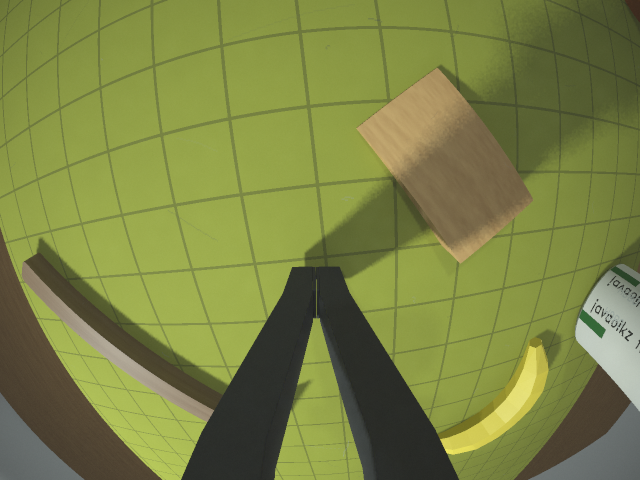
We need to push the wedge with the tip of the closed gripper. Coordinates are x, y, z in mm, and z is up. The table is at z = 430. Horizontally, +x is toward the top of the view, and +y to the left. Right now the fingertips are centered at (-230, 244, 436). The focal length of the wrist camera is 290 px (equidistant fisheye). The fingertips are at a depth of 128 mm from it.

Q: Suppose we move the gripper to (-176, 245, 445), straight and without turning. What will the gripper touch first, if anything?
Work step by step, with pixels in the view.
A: Path of the gripper's tip: (316, 280) to (312, 157)
Height above the table: 6 mm to 15 mm
Nothing is in the way.
Answer: Nothing

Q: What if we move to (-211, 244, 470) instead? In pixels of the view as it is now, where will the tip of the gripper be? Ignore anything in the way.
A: (316, 279)
